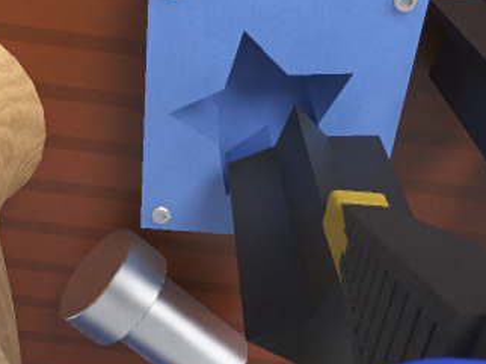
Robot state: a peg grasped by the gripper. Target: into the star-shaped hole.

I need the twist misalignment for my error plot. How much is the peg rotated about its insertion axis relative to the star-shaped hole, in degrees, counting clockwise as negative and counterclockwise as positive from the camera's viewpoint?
-2°

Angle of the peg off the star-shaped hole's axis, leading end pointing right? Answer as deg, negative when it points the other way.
-1

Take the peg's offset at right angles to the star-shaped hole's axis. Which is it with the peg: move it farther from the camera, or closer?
Move it closer to the camera, 11.8 mm.

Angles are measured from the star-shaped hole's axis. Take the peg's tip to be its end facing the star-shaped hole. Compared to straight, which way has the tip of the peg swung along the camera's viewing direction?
Toward the camera

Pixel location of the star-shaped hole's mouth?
(264, 120)

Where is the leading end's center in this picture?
(304, 168)

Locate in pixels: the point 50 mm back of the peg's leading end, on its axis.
(344, 324)

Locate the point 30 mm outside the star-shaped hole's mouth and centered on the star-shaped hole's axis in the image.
(272, 182)

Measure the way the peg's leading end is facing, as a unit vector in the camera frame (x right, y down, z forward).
[0.00, -0.60, 0.80]

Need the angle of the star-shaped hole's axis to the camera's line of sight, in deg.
27°

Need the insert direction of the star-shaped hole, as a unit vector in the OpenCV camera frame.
[0.05, -0.50, 0.86]

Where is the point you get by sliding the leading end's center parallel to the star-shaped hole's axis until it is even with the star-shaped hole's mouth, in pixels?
(301, 154)

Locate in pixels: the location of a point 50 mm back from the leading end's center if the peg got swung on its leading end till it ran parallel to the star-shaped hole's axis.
(334, 303)
